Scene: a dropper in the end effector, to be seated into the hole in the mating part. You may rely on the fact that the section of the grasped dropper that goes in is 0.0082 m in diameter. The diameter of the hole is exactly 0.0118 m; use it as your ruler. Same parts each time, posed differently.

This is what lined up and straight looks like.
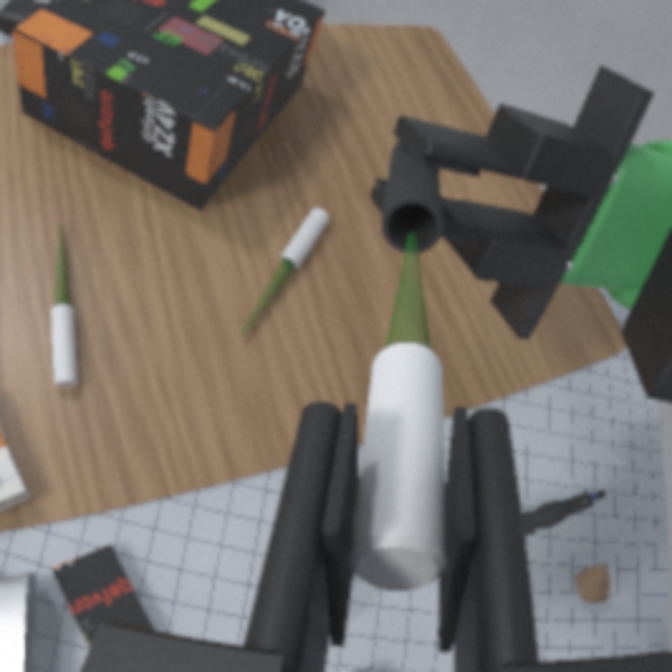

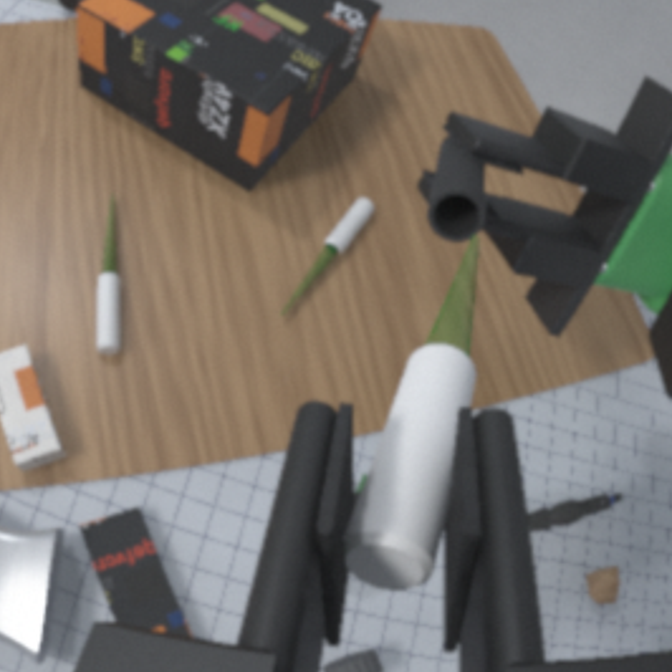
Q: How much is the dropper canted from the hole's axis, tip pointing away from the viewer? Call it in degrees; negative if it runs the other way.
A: 0
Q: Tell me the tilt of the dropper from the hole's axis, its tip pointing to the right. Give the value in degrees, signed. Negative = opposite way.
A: 5
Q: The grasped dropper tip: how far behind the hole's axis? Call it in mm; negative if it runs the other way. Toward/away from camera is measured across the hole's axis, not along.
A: -1.3
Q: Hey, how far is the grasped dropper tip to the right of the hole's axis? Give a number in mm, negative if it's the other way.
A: 4.9
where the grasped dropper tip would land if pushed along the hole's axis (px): [476, 212]

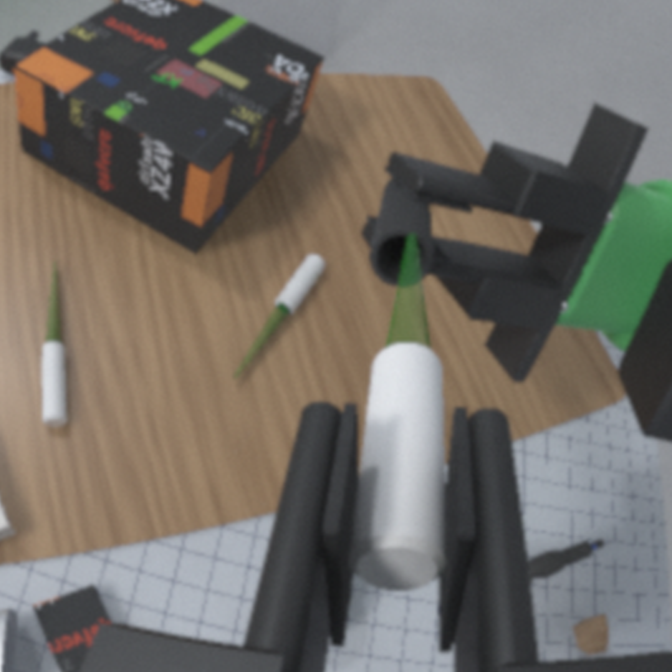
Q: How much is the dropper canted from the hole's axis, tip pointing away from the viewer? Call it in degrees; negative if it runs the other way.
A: -5
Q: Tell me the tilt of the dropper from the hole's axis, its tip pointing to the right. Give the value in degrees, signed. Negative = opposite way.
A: -1
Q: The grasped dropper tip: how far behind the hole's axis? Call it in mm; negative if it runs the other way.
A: -5.9
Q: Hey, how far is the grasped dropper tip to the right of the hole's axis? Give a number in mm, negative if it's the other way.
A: 2.2
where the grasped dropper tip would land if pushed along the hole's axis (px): [412, 235]

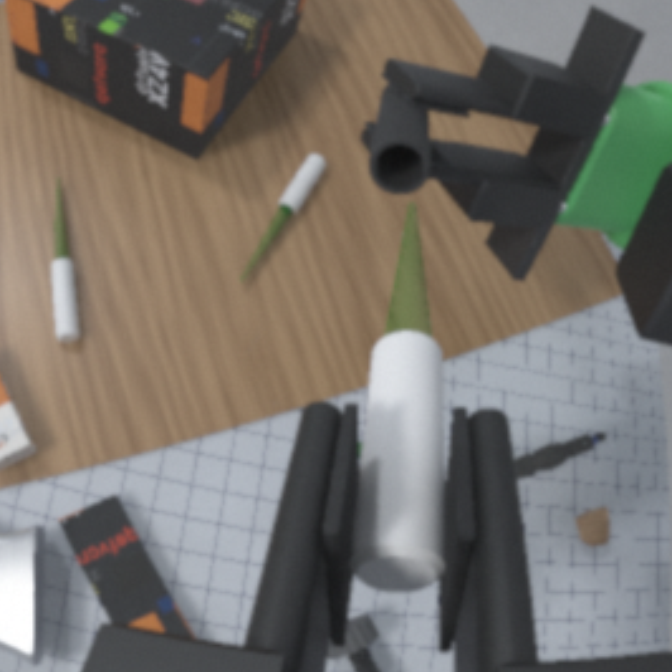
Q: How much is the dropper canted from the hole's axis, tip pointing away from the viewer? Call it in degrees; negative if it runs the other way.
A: -1
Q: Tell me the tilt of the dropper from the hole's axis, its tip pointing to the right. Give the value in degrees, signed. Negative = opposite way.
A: 0
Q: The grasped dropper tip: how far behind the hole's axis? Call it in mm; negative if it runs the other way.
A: 3.9
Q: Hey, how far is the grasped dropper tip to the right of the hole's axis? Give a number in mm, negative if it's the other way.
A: 3.3
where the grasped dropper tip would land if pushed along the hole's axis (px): [412, 183]

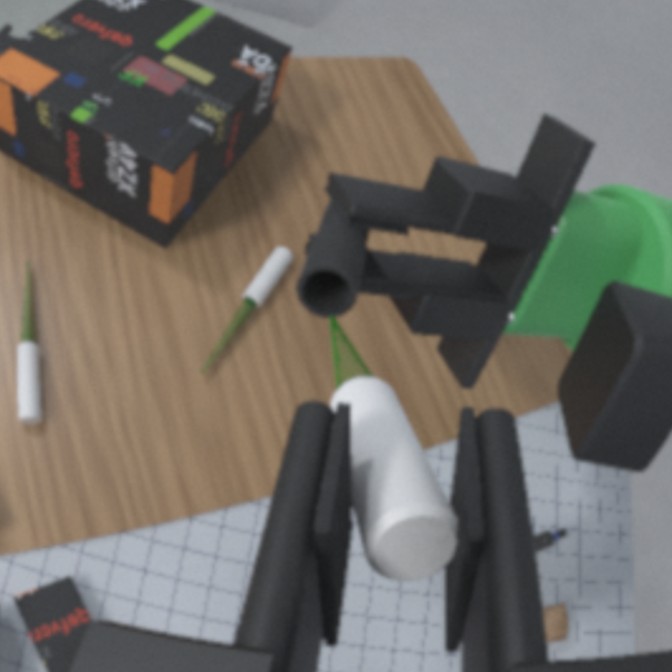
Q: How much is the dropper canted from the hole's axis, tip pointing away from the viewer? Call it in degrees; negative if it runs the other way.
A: 17
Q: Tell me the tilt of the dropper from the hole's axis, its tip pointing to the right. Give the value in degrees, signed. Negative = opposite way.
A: -9
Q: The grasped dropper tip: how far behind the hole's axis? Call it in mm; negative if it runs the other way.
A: 4.7
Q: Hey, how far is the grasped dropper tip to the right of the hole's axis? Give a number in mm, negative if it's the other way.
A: 3.0
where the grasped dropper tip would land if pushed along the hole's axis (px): [334, 311]
